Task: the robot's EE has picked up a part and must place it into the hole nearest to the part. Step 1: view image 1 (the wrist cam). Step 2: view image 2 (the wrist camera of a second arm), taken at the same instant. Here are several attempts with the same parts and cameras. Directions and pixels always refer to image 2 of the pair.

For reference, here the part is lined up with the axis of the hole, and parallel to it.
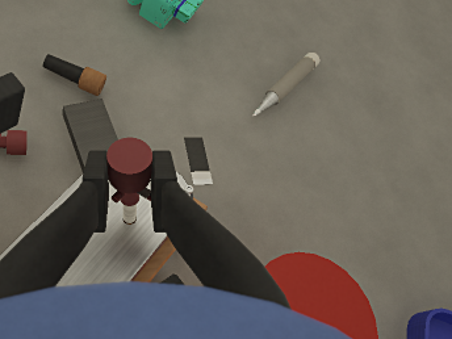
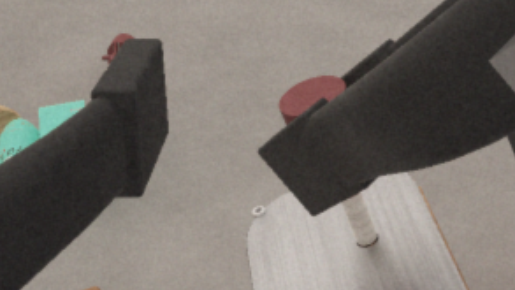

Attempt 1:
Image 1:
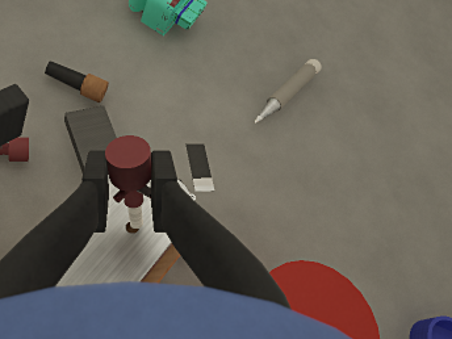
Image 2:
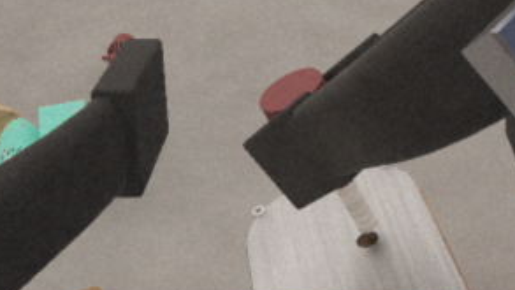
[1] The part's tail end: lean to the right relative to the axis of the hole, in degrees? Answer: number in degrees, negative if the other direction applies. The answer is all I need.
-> -7
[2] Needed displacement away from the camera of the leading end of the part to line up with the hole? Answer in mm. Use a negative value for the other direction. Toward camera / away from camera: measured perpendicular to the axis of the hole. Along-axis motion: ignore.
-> -1.1
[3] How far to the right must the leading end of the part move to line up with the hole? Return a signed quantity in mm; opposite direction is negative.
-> -1.4
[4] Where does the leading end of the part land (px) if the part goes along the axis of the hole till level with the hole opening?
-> x=371, y=234

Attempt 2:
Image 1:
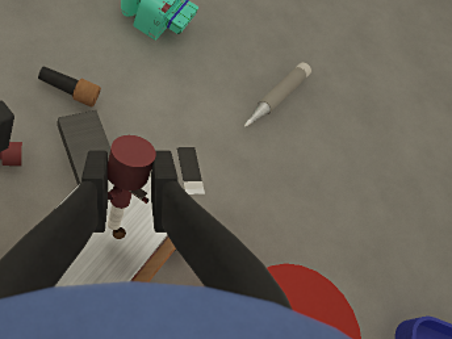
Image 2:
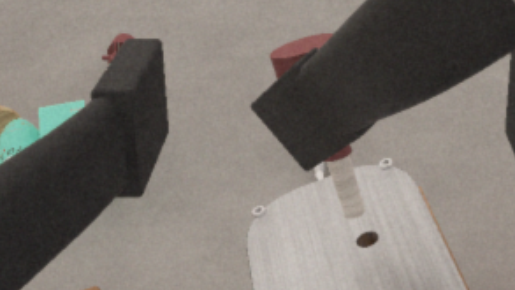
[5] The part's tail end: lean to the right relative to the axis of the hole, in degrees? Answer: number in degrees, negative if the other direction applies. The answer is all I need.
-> 4
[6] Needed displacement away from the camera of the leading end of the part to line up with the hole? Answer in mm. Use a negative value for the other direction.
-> 2.8
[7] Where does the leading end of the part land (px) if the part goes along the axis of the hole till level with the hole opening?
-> x=367, y=246

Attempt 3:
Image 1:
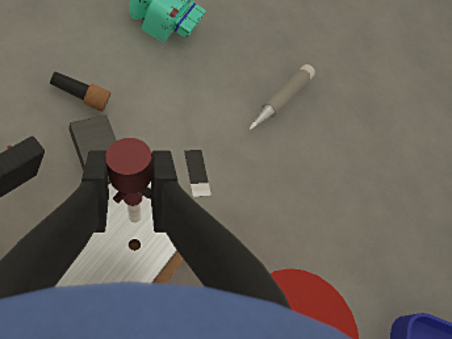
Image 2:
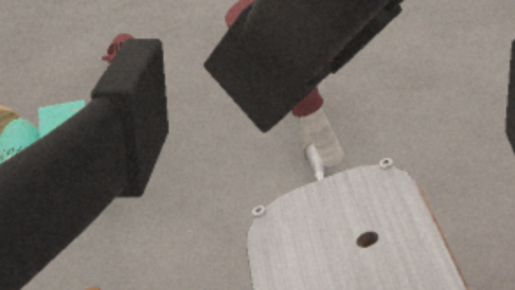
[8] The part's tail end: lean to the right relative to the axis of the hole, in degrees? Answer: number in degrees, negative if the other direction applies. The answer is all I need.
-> -4
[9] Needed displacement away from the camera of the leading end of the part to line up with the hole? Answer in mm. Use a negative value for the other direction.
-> -1.0
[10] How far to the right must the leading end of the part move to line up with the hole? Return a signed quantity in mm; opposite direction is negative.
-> 0.7
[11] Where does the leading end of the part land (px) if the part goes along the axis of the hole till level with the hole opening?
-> x=363, y=238

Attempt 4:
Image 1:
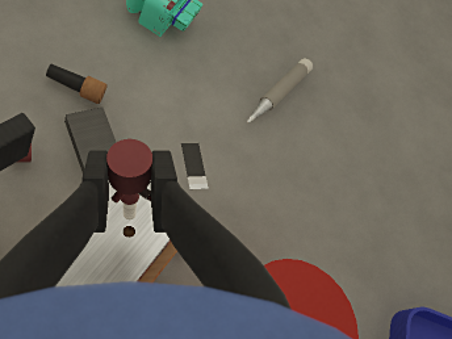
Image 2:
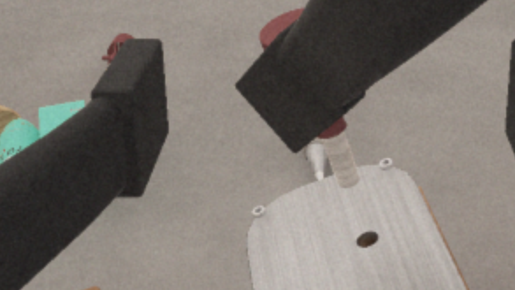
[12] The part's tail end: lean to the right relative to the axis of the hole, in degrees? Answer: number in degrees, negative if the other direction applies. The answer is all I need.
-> 1
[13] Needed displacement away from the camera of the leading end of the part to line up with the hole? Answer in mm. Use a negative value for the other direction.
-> 0.8
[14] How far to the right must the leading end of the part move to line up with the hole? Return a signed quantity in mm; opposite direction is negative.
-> -0.9
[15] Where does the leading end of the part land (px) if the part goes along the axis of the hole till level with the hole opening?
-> x=371, y=239

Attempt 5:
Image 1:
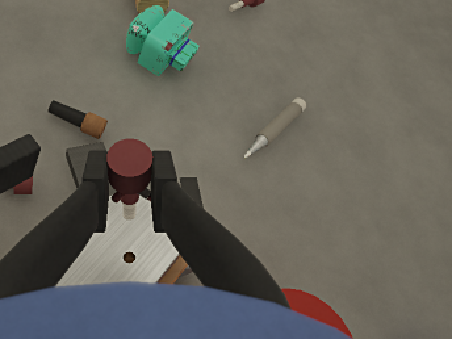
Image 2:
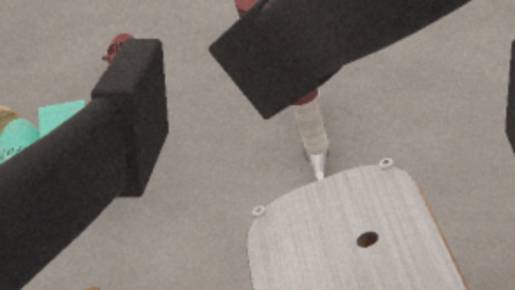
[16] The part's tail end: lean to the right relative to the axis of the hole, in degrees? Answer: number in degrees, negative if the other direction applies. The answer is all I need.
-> 4
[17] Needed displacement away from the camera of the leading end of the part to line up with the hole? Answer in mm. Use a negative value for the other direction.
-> -4.0
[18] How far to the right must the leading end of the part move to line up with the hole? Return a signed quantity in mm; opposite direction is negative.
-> 3.2
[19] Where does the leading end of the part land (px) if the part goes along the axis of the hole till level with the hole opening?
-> x=352, y=234
